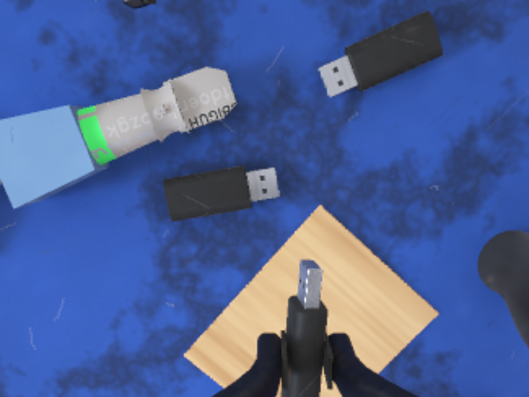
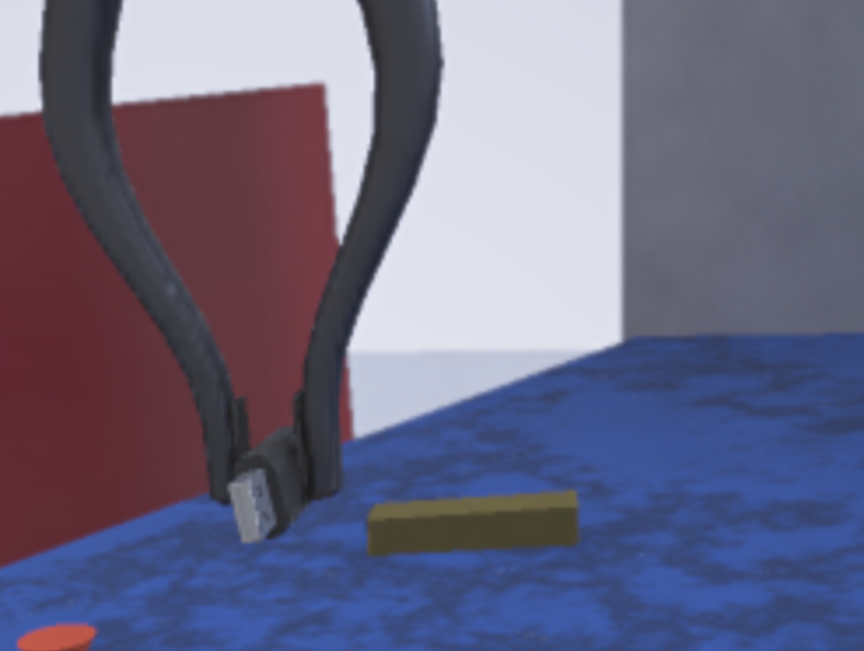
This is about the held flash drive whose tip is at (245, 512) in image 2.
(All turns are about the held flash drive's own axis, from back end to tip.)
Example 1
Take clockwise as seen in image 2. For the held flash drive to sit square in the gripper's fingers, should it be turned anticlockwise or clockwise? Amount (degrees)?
Clockwise, 7.9°
